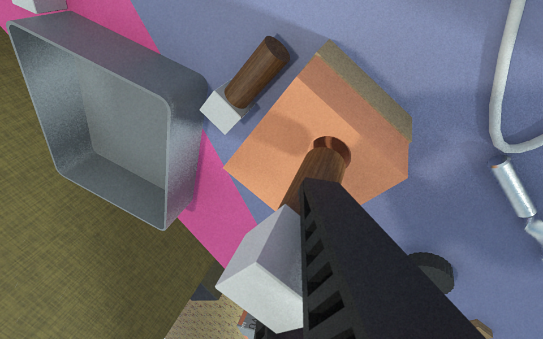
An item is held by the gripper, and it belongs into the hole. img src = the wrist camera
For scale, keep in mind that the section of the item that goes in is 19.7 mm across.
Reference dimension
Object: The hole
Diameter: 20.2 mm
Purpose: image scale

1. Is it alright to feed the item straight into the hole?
Yes. It's lined up and straight, so slide it straight in.
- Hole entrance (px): [328, 155]
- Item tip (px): [324, 165]
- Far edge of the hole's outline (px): [322, 169]
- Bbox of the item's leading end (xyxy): [304, 147, 345, 182]
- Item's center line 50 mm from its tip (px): [290, 247]
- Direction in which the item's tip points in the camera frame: [0.36, -0.57, 0.74]
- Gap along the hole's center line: 8.9 mm
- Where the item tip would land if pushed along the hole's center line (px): [328, 155]
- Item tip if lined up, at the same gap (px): [324, 165]
